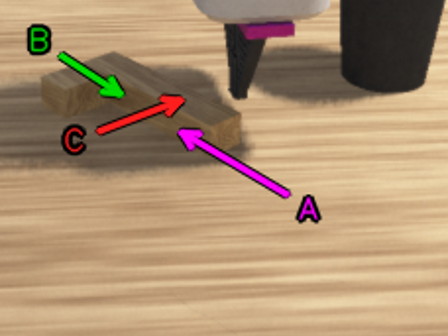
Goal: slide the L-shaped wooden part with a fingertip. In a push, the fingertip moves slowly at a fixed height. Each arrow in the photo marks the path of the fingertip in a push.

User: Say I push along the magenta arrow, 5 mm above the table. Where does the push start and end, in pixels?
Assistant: From [286, 194] to [181, 132]

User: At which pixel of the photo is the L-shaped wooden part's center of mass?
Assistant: [138, 97]

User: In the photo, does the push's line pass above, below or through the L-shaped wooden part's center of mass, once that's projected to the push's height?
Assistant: Through it

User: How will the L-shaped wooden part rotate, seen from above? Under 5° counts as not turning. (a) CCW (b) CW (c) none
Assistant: c
